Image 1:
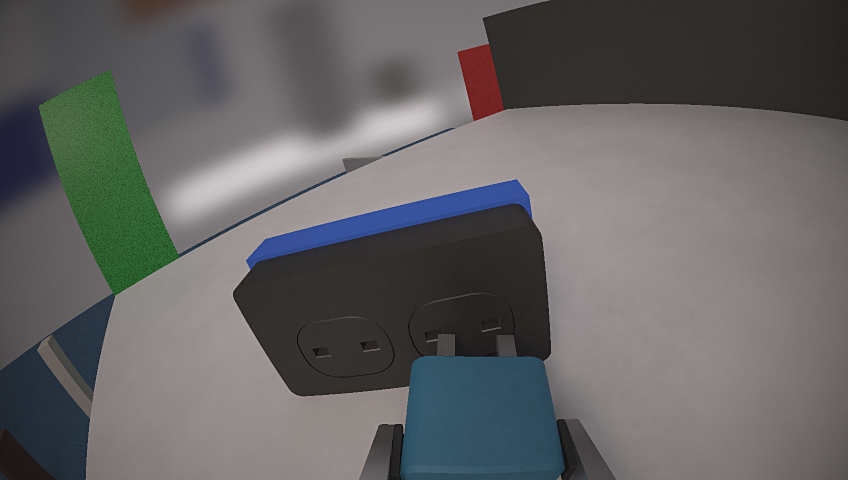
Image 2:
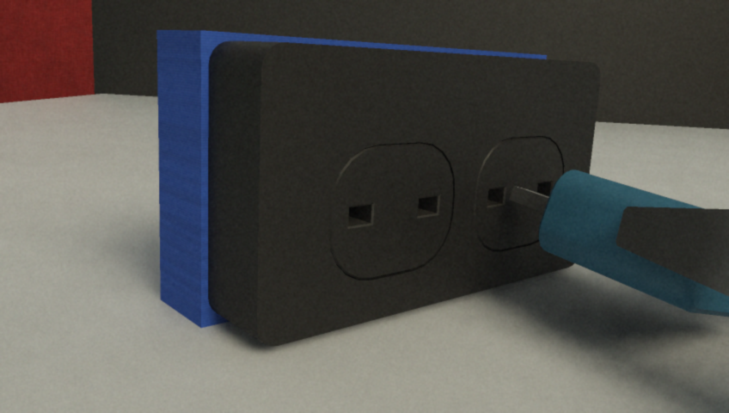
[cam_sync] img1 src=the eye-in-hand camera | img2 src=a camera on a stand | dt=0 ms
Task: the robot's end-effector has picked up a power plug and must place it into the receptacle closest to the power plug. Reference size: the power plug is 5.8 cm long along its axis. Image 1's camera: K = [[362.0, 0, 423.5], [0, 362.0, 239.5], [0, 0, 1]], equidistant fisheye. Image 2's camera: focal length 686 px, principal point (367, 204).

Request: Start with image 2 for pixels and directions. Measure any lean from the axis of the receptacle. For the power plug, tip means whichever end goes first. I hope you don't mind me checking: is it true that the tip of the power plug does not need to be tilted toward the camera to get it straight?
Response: No
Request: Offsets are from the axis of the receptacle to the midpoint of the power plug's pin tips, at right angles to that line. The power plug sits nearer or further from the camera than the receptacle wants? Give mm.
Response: Further, 4.9 mm.
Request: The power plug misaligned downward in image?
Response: Yes
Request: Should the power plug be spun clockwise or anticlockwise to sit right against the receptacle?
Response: anticlockwise
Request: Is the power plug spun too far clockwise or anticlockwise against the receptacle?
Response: clockwise
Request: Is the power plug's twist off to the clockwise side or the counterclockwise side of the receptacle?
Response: clockwise
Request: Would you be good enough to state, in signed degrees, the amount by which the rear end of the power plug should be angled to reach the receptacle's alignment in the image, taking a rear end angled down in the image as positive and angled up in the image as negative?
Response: -6°
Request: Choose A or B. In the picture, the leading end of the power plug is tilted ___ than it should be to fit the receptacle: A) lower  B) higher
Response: B
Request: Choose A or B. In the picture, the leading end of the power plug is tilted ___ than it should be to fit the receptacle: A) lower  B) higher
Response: B
